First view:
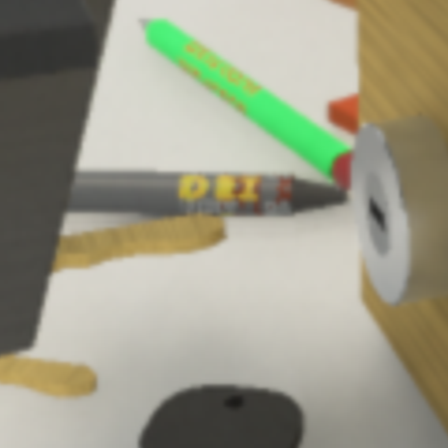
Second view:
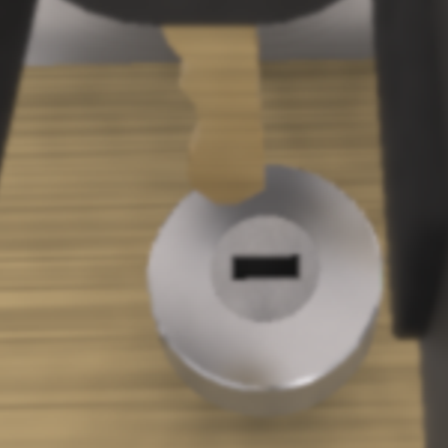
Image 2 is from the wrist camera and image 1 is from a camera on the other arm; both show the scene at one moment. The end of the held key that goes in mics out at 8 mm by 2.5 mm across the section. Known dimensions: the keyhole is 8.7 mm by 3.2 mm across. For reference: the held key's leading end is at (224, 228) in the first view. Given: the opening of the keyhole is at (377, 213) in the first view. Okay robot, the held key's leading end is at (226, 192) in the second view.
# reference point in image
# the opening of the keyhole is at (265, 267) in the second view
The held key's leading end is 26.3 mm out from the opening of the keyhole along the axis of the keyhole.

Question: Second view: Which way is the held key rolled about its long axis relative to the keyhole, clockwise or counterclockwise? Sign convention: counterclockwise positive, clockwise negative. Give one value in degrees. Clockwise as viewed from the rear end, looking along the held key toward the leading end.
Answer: -1
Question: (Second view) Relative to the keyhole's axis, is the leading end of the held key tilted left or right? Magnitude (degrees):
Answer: 0°
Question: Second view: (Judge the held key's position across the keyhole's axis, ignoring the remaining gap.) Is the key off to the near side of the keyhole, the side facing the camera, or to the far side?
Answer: near
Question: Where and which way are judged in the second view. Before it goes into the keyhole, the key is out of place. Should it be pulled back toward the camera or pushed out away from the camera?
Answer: Pushed out
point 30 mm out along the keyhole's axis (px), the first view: (197, 243)
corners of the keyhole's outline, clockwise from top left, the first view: (369, 193), (385, 215), (385, 234), (369, 211)
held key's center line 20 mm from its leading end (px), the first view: (97, 249)
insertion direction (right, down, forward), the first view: [0.93, -0.08, 0.35]
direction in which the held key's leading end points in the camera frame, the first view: [0.93, -0.08, 0.35]
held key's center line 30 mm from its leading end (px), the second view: (207, 17)
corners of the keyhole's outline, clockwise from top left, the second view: (231, 256), (299, 254), (300, 278), (230, 280)
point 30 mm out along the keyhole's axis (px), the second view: (258, 144)
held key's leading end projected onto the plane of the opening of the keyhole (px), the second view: (237, 295)
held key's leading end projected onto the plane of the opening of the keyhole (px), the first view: (383, 202)
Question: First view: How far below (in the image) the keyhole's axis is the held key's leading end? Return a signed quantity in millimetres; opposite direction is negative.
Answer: -2
